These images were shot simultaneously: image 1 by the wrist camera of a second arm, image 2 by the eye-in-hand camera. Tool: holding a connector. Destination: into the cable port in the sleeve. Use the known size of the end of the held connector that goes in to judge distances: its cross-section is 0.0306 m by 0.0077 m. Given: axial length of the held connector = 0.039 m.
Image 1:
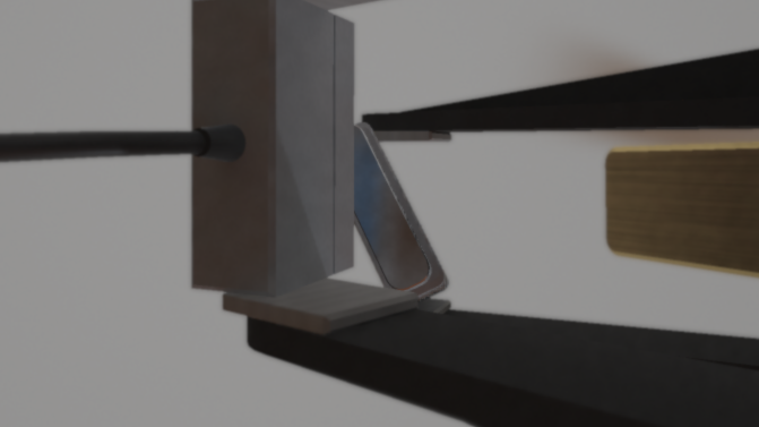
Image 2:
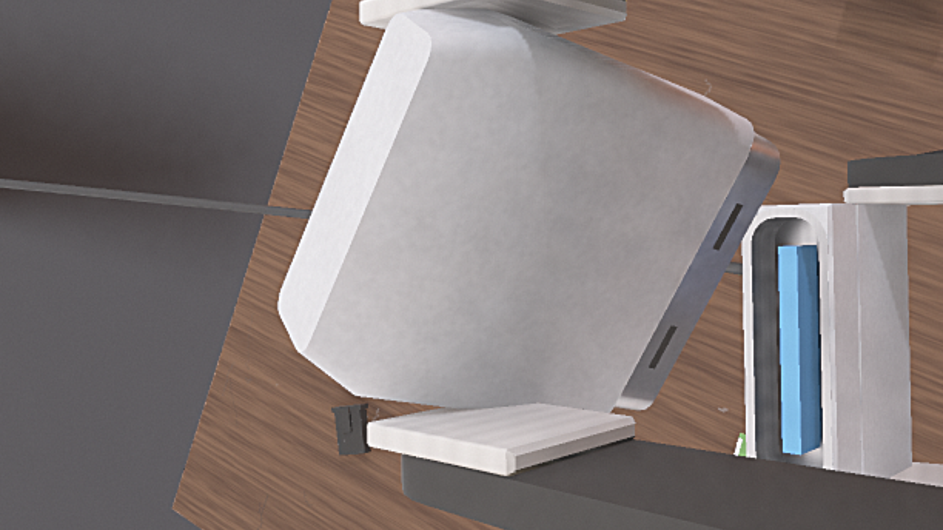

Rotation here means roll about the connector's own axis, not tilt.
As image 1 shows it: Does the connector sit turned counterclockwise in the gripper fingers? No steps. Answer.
yes

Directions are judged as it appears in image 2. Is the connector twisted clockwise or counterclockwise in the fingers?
clockwise

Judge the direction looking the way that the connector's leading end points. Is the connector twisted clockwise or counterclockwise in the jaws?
clockwise
